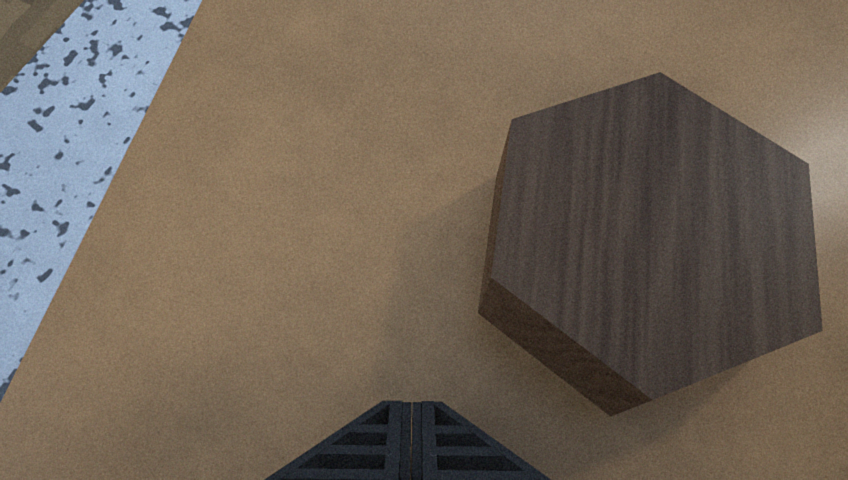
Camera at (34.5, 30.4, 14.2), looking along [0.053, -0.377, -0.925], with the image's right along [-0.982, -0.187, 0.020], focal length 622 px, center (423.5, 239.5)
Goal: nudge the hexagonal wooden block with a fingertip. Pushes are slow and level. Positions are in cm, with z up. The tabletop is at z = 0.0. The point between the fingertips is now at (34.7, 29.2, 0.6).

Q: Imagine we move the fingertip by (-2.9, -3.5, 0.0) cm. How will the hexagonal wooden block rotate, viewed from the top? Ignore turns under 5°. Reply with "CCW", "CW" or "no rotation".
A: no rotation

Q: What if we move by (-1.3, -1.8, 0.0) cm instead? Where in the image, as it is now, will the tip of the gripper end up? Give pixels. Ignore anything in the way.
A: (486, 361)

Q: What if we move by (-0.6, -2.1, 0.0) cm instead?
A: (455, 340)

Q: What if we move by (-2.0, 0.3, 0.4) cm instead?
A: (505, 464)
